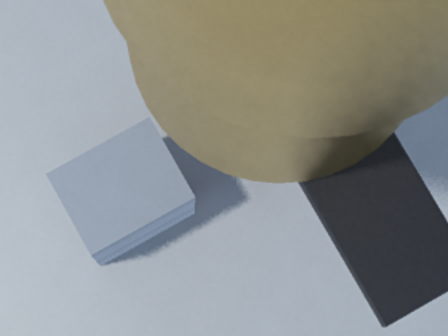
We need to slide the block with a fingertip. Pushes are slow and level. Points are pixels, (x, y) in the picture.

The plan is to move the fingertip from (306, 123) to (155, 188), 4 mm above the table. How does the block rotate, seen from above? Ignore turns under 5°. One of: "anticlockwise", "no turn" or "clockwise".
no turn

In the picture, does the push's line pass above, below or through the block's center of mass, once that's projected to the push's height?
Through it
